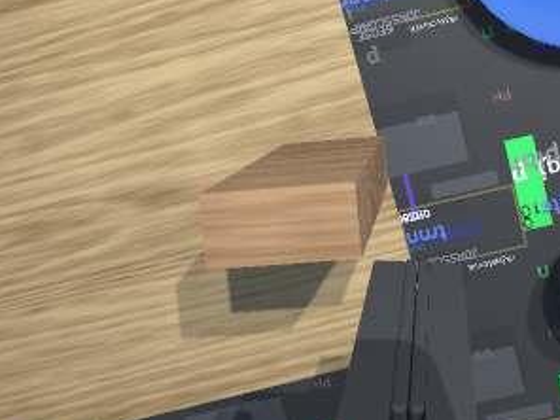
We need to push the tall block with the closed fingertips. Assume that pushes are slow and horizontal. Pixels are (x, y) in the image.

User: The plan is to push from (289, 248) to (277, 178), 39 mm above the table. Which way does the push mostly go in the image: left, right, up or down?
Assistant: up

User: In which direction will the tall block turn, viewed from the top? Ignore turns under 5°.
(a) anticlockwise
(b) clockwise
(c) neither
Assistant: b
